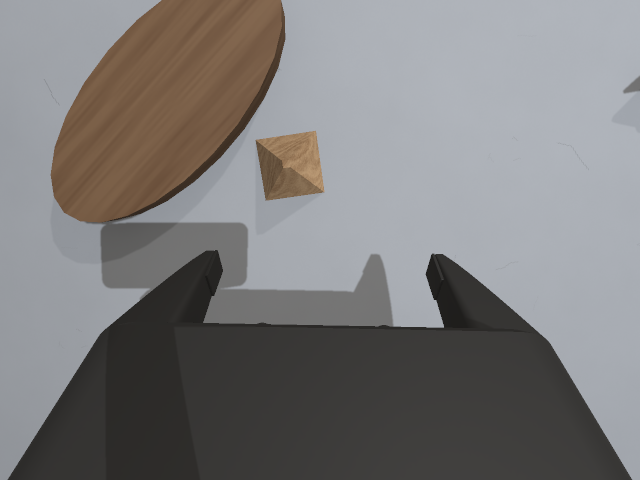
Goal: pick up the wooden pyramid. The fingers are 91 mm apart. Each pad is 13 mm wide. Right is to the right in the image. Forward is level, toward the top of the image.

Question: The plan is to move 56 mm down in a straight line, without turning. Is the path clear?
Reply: No
